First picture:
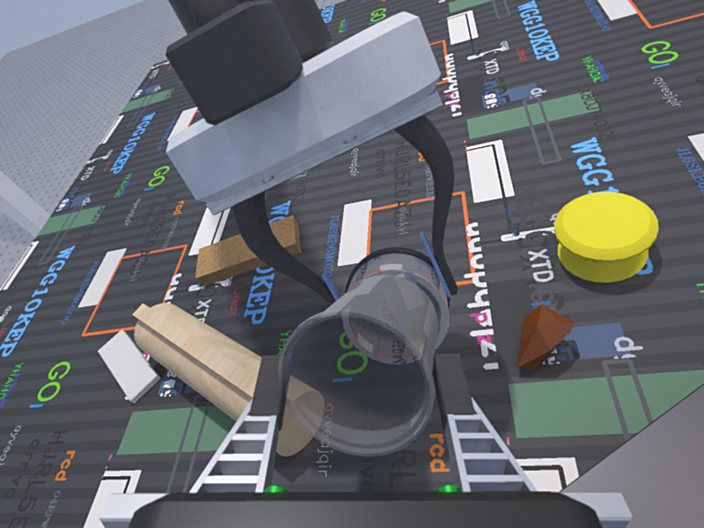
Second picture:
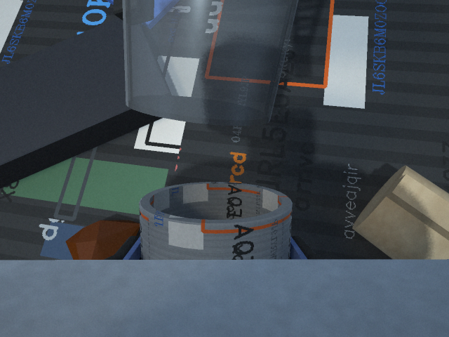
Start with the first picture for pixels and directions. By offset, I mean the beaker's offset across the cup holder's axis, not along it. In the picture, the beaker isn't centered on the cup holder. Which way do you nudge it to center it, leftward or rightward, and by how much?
Rightward, 2.4 mm
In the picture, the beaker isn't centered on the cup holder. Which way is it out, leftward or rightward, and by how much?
Leftward, 2.4 mm
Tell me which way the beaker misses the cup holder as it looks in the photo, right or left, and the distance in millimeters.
Left, 2.4 millimeters
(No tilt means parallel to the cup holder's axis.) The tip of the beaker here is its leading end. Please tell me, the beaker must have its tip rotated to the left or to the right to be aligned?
To the left.
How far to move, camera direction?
13.0 mm away from the camera.
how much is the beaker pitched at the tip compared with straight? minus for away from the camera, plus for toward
-4°
